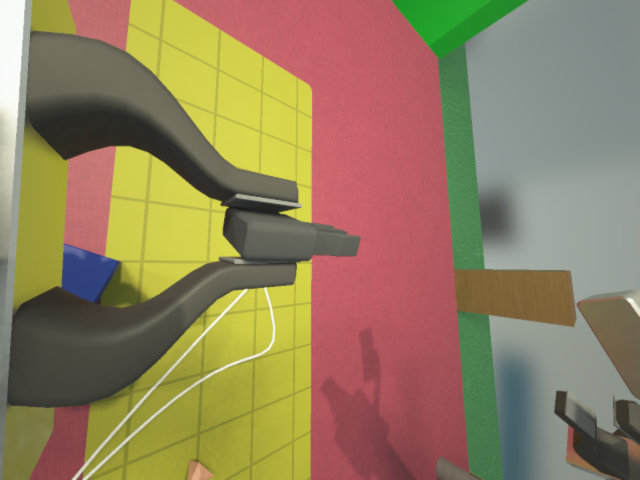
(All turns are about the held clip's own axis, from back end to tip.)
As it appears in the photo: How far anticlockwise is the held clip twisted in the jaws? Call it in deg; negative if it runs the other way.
-18
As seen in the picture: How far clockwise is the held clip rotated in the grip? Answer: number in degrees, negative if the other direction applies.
18
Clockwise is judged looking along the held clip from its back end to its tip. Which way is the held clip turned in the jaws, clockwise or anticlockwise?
Clockwise
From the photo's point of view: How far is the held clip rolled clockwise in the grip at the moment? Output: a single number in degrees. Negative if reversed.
18
